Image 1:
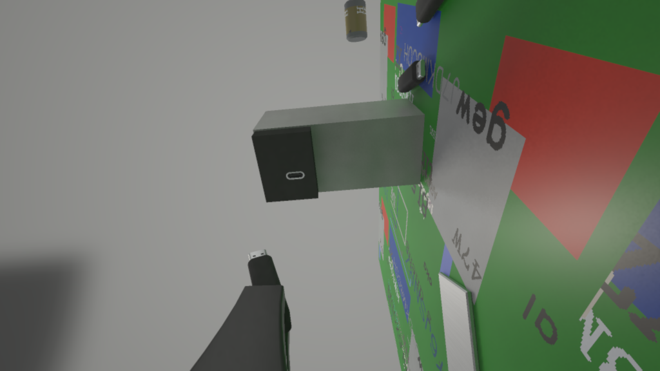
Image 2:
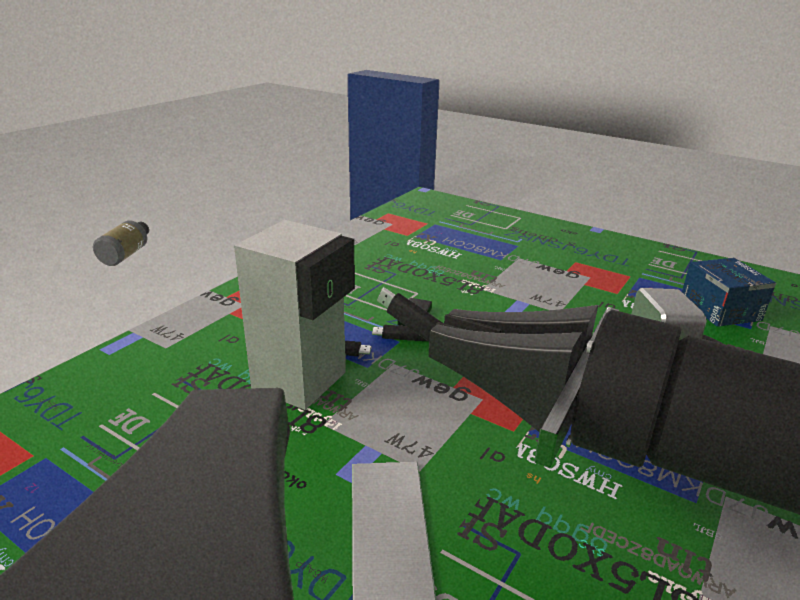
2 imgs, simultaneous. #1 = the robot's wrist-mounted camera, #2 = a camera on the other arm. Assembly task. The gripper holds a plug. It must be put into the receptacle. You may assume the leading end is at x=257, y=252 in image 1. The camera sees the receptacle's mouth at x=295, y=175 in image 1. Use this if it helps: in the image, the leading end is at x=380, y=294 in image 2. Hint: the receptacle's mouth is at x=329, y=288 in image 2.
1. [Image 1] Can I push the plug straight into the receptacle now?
Not yet. Tilt the plug's rear end 20° to the left and 8° further from the camera, pivoting on its leading end. Twist it 4° anticlockwise, as seen from its rear end. Shift the plug 8.8 mm to the right and 23.3 mm nearer to the camera. Then guide it straight in.
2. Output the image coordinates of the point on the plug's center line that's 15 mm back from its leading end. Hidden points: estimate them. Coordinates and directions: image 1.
x=263, y=274
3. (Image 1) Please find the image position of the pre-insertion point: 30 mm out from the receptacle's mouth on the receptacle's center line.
x=289, y=204
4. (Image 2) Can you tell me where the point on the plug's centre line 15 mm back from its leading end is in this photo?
x=406, y=311
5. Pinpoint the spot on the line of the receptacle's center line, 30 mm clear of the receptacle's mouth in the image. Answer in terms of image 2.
x=378, y=302
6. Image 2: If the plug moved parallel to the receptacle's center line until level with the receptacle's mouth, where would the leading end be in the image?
x=307, y=273
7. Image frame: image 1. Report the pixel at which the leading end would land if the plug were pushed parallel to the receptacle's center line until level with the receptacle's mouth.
x=271, y=205
